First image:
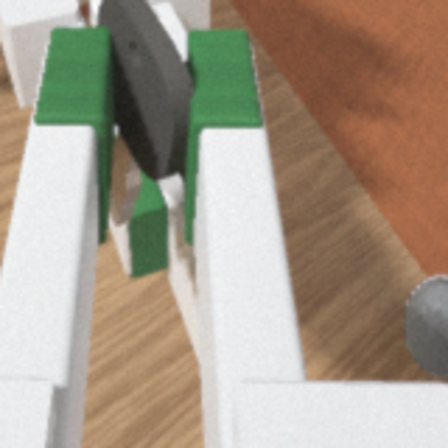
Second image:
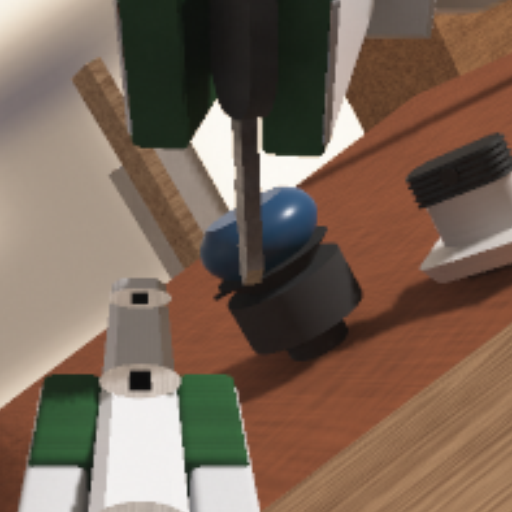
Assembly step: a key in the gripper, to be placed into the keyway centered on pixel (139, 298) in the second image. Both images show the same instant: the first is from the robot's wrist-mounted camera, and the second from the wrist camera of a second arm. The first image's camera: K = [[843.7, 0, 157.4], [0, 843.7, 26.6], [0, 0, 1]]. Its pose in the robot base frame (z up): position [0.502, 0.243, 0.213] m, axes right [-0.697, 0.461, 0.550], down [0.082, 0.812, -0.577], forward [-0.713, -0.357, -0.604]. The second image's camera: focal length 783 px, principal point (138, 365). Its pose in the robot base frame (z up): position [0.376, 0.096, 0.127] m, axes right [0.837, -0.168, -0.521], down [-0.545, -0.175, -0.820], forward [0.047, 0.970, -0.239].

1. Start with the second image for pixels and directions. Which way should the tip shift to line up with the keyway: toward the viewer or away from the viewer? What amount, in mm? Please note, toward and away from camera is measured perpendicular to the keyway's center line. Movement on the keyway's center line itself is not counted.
Away, 26.3 mm
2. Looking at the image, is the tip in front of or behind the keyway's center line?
In front
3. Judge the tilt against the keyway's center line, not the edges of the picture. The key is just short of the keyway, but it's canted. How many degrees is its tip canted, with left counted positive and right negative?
-5.9°
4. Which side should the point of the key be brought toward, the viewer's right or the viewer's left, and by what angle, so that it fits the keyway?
The viewer's left, 5.9°
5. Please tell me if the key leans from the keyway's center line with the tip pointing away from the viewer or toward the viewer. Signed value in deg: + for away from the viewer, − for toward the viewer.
2.2
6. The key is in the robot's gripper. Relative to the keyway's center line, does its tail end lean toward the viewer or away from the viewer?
Toward
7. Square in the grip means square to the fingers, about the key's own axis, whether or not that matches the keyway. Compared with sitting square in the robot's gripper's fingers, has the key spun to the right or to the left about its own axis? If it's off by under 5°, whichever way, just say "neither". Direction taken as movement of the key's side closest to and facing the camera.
Right
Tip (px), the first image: (119, 220)
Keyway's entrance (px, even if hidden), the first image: (264, 363)
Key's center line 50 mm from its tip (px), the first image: (150, 28)
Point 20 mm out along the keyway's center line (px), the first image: (280, 320)
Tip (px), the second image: (251, 282)
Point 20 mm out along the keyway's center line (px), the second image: (139, 195)
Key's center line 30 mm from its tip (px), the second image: (241, 81)
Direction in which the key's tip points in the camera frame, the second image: [0.11, 0.90, 0.43]
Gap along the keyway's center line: 12.0 mm
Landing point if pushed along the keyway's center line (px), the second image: (246, 352)
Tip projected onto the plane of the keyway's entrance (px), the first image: (120, 249)
